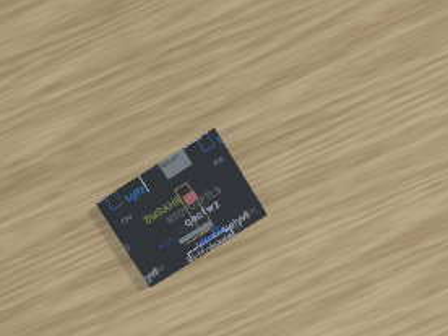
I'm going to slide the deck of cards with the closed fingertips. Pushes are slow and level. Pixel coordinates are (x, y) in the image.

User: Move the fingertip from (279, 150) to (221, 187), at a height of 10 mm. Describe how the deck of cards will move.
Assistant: It slides along with almost no turn.
